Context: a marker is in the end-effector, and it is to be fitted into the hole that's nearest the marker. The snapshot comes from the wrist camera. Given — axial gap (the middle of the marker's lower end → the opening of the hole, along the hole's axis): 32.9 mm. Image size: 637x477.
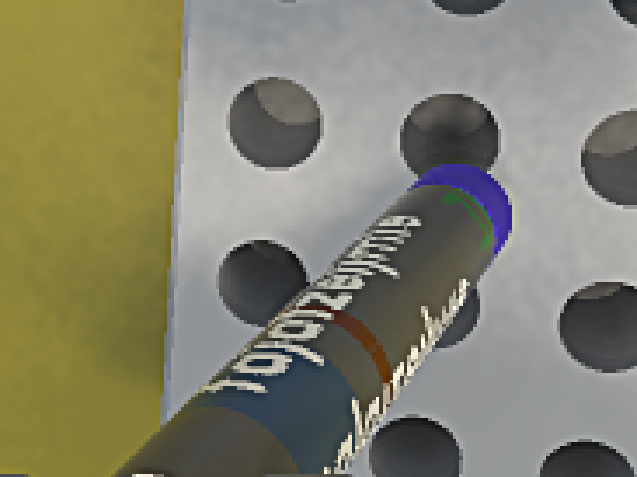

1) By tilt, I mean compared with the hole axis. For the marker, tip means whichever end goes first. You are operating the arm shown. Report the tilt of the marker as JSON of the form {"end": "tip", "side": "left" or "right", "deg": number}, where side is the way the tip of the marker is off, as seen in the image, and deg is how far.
{"end": "tip", "side": "right", "deg": 15}
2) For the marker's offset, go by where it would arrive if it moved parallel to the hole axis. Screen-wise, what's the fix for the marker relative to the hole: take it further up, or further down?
Take it further up on the screen.
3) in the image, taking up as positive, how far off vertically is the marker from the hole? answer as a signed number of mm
-3 mm
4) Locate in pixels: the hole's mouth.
(449, 141)
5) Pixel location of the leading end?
(460, 212)
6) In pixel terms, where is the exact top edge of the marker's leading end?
(463, 168)
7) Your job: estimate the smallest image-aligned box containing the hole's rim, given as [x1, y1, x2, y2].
[400, 93, 500, 187]
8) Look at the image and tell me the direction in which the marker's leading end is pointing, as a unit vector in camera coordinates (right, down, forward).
[0.45, -0.22, 0.86]
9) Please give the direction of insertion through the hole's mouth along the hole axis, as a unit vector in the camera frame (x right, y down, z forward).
[0.22, -0.23, 0.95]
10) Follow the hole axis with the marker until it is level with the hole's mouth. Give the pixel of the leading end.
(457, 157)
